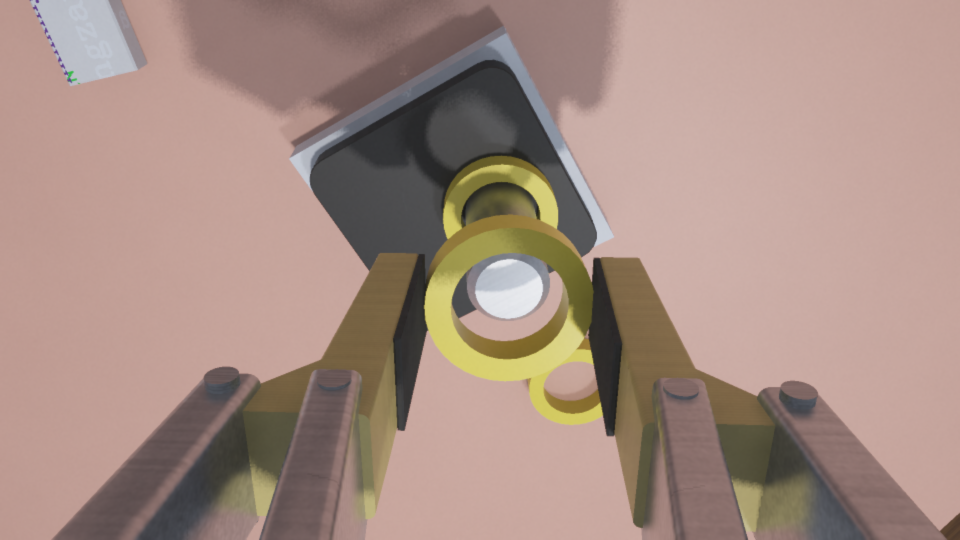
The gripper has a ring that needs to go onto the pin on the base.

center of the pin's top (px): (509, 289)
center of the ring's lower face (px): (506, 291)
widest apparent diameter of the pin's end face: 67 px
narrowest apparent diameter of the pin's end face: 58 px
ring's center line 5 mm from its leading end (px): (508, 301)
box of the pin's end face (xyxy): [475, 259, 542, 318]
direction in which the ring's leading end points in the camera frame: [-0.05, -0.40, 0.92]
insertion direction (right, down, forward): [-0.02, -0.46, 0.89]
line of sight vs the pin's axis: 29°
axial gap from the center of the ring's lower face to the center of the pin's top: 24.2 mm
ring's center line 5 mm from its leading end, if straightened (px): (507, 303)

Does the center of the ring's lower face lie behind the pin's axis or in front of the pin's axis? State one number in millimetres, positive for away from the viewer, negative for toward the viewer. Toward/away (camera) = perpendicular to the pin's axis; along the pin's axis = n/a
-13.2

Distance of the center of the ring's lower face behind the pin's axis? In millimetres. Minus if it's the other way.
-13.2

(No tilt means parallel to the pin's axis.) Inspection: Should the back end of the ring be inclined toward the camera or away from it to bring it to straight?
The back end should be inclined 4° away from the camera.

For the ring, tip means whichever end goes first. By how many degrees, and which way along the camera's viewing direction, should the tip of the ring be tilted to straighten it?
4° toward the camera
